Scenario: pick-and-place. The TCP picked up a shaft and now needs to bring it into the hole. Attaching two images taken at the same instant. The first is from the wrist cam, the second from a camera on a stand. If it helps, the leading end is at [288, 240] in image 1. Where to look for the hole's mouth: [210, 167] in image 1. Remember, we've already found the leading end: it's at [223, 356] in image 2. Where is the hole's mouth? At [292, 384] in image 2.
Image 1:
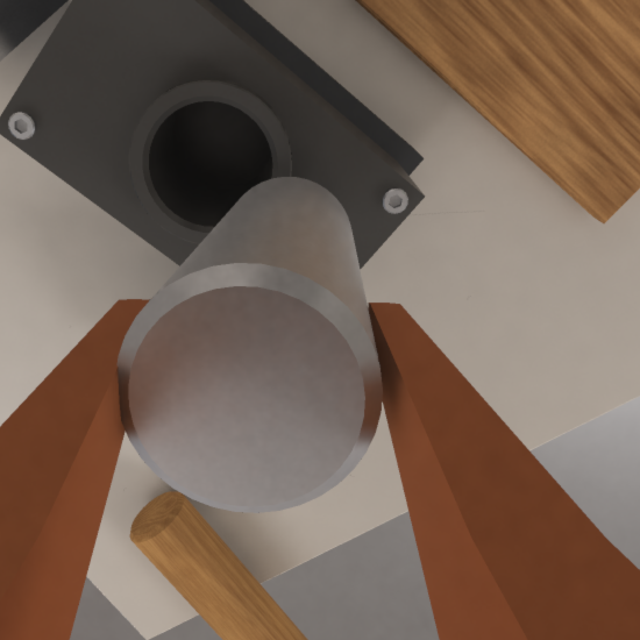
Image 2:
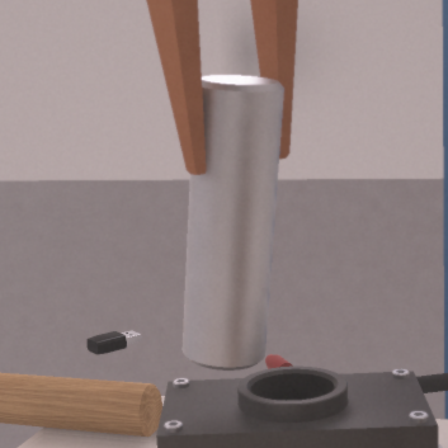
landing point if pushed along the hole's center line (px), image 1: [288, 227]
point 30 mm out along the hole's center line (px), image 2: [288, 303]
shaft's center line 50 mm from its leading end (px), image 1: [274, 293]
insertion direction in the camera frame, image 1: [0.01, -0.41, 0.91]

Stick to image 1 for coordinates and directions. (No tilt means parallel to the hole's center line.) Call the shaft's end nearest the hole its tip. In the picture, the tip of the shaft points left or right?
right

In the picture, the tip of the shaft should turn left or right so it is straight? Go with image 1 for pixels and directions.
left

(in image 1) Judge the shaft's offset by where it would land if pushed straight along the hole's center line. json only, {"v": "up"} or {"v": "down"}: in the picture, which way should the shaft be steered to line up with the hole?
{"v": "up"}

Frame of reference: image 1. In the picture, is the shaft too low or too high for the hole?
It's too low in the picture.
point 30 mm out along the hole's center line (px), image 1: [197, 195]

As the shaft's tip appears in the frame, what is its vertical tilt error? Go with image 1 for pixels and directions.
Tip tilted down

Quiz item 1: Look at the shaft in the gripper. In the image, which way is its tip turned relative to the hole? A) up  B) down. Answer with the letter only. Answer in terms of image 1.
B
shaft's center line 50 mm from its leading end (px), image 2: [231, 220]
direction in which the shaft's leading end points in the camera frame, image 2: [-0.04, 0.95, 0.30]
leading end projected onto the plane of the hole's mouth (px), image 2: [225, 387]
